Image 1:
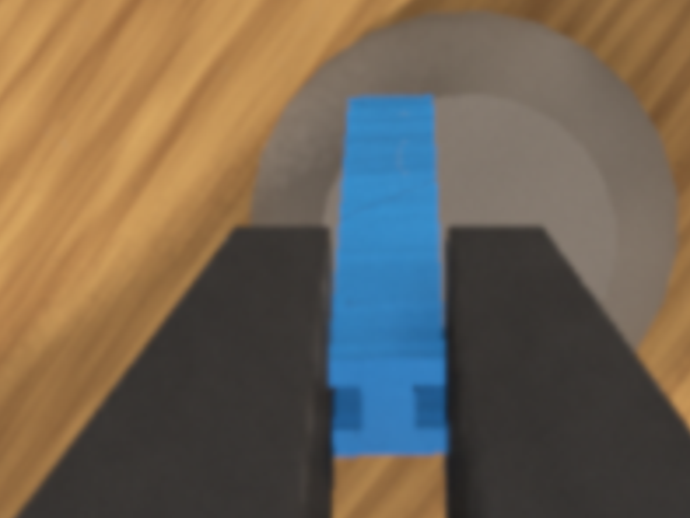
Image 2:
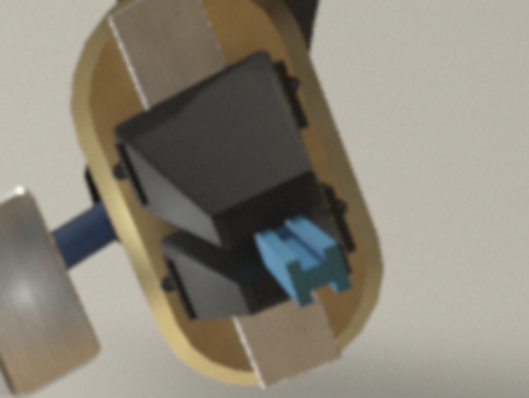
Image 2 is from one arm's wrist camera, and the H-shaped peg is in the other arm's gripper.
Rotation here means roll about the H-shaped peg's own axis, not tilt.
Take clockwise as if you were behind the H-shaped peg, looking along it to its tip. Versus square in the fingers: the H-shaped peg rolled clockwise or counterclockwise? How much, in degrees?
2 degrees counterclockwise
